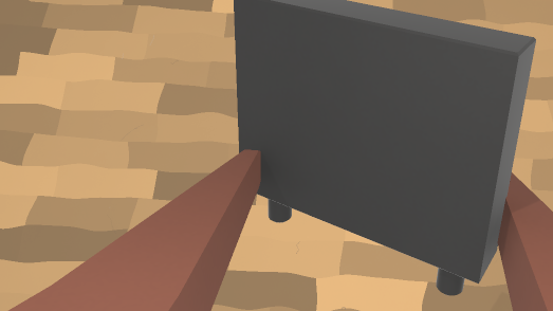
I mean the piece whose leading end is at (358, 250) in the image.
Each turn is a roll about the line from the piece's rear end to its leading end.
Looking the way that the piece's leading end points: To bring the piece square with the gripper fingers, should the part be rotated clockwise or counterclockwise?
Counterclockwise
